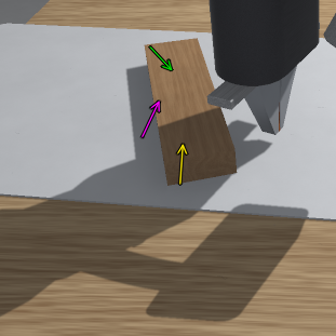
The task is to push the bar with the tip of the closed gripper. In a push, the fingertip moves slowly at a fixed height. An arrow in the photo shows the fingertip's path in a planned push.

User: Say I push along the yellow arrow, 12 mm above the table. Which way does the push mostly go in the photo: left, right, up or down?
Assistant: up

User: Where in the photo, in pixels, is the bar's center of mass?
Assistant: [184, 100]

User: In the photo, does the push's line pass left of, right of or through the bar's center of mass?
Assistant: Through it

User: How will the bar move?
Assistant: It slides along with almost no turn.
